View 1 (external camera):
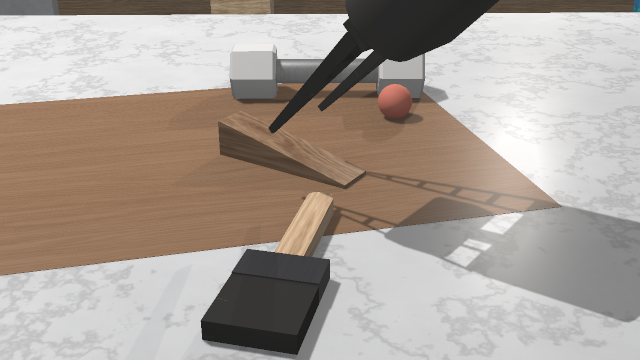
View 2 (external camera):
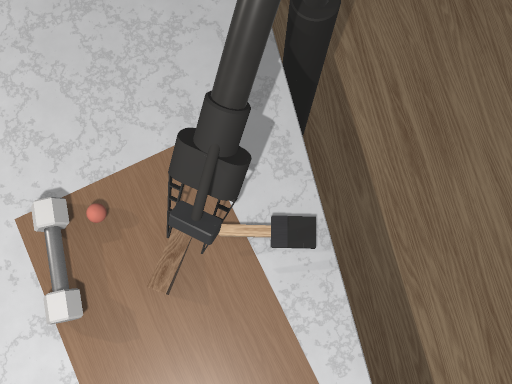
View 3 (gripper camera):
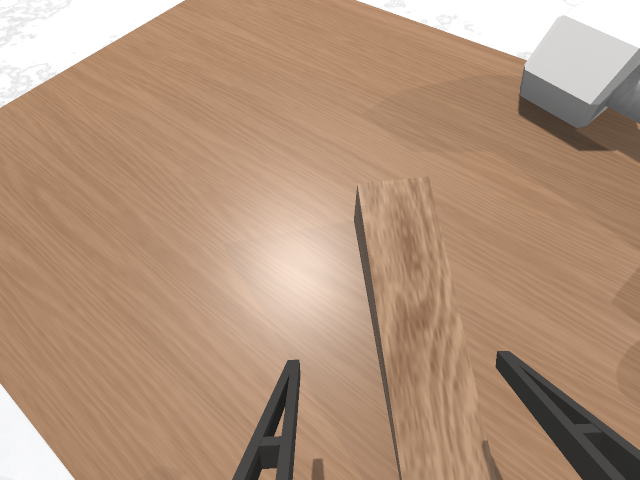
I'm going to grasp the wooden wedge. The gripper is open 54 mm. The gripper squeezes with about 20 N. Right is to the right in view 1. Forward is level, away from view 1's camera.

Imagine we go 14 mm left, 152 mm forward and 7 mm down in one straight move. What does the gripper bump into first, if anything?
Nothing
